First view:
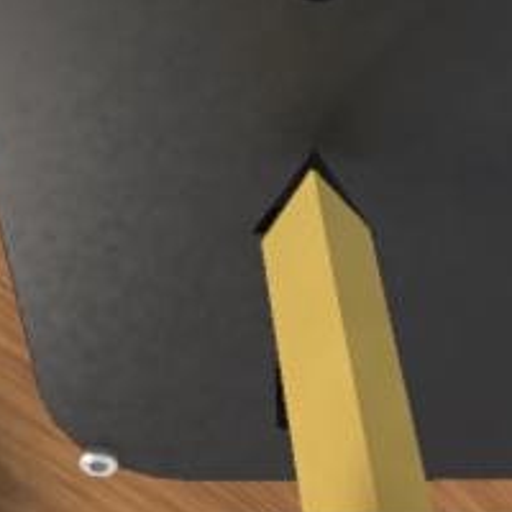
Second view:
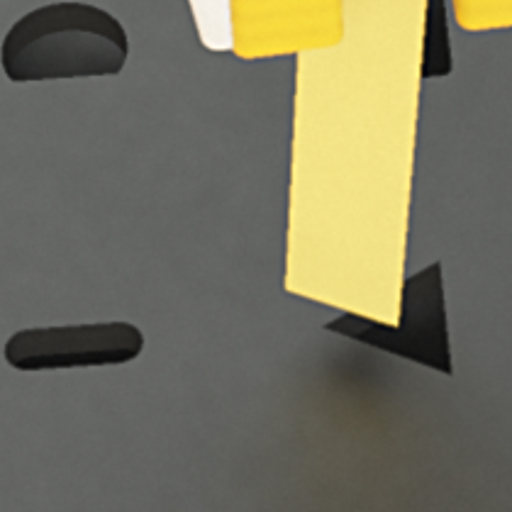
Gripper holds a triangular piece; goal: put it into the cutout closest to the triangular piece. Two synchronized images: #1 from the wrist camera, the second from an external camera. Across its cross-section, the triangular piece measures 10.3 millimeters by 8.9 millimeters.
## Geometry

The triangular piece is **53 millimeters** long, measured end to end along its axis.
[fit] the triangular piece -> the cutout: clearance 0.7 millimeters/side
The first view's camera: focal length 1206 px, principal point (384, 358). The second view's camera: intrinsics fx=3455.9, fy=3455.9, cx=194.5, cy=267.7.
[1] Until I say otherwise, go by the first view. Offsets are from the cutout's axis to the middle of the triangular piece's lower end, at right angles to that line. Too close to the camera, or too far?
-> Too close.
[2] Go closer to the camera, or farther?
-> Farther.
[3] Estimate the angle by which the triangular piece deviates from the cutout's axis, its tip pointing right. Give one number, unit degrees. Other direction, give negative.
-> -7
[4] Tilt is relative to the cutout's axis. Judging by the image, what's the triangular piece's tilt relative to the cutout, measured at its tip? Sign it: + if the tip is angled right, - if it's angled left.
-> -7°
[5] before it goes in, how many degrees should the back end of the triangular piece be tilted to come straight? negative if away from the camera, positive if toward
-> +5°
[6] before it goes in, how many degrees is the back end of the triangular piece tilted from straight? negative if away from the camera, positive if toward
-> -5°
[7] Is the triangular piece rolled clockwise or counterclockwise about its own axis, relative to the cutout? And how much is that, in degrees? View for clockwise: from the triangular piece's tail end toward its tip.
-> Counterclockwise, 3 degrees
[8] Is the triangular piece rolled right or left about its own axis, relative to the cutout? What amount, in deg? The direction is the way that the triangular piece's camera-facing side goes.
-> Left, 3 degrees
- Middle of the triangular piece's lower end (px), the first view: (314, 214)
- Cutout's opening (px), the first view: (313, 207)
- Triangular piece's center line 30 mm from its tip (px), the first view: (367, 493)
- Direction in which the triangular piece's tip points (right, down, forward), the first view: [-0.17, -0.80, 0.57]
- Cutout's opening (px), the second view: (404, 320)
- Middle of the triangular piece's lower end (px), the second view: (354, 285)
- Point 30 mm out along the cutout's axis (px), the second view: (397, 100)
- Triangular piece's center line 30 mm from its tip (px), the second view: (374, 21)
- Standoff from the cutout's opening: 6 mm
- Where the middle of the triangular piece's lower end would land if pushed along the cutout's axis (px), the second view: (356, 324)
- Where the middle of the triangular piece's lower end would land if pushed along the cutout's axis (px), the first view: (314, 174)
